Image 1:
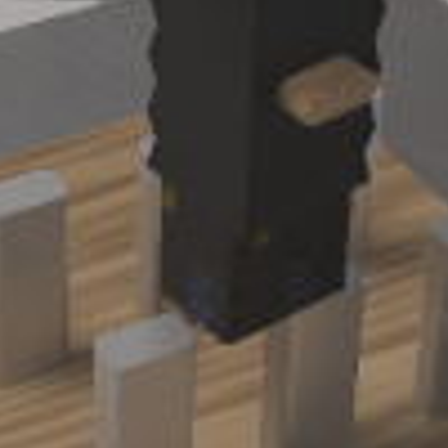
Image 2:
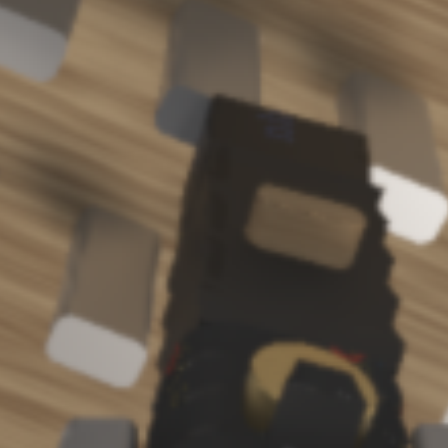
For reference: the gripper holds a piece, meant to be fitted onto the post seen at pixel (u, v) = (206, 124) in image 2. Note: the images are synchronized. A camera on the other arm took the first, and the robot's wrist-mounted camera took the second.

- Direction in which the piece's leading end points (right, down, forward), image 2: [0.04, -0.28, 0.96]
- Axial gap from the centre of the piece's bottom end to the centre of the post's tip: 0.15 cm

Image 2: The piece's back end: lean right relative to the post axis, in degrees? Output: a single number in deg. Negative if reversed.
0
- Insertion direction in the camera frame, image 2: [0.04, -0.28, 0.96]
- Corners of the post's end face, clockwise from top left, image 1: (263, 279), (343, 251), (372, 281), (291, 310)
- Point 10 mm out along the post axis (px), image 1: (322, 217)
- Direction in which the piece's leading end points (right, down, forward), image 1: [-0.05, 0.78, 0.62]

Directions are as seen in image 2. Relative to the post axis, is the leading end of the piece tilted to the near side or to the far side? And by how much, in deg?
0°

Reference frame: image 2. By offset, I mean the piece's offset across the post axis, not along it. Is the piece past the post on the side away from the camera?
Yes

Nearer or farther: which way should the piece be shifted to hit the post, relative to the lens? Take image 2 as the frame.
Nearer
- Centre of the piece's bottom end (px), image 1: (252, 289)
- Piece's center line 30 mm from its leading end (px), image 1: (262, 90)
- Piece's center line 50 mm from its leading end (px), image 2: (273, 400)
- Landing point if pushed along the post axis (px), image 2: (275, 159)

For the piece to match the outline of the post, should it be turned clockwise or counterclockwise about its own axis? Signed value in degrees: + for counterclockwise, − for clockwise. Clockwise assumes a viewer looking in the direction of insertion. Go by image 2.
-8

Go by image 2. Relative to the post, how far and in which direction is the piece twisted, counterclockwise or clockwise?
It's twisted 8° counterclockwise.
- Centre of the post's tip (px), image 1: (317, 280)
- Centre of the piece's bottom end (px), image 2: (275, 165)
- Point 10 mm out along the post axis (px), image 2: (203, 160)
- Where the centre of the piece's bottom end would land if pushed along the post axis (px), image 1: (251, 298)

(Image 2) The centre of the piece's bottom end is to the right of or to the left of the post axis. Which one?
Right
